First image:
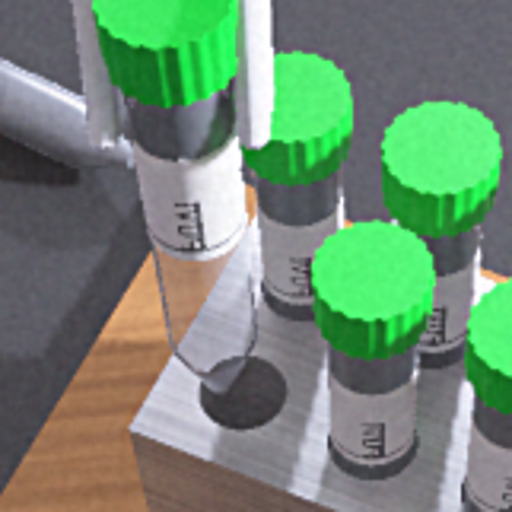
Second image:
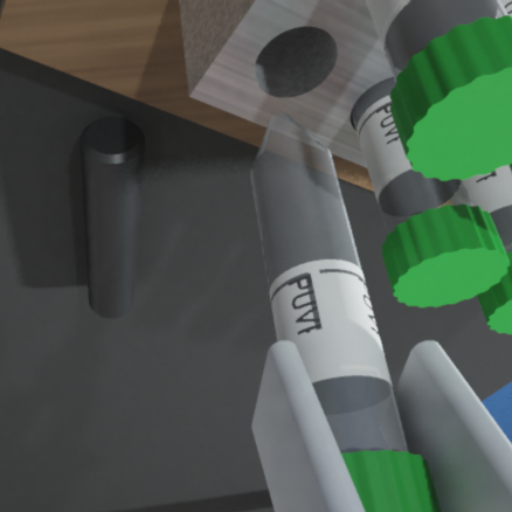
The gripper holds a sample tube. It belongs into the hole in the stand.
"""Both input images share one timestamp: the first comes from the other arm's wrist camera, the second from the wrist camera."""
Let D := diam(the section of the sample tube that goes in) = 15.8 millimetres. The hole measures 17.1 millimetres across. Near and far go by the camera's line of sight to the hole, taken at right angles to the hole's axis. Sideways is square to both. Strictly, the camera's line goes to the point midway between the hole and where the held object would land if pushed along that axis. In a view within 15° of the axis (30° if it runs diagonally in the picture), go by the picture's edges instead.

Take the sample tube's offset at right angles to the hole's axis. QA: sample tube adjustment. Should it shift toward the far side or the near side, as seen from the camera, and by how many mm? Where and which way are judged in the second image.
Near side, 4 mm
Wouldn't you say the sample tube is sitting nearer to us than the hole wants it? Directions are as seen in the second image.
No
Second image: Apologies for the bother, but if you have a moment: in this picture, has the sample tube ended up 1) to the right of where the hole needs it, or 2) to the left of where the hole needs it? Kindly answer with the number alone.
2
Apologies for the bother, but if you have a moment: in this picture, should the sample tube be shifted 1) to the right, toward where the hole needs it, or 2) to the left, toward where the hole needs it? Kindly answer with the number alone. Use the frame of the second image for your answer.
1
